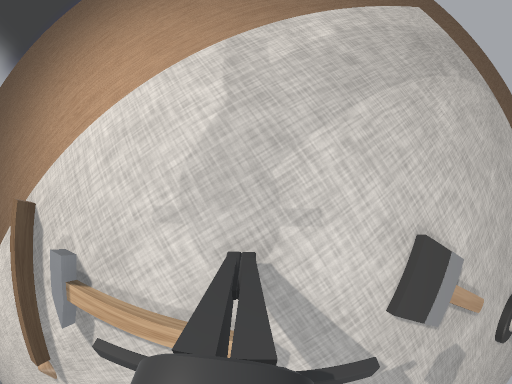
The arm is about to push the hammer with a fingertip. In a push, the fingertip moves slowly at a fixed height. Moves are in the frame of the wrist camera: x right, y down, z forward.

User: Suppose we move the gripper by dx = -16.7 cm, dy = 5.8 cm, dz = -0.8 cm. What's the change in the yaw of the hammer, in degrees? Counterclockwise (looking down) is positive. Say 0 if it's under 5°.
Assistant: -56

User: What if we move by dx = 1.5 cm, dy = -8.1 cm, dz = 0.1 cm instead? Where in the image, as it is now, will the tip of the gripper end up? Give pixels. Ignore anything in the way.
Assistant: (264, 131)
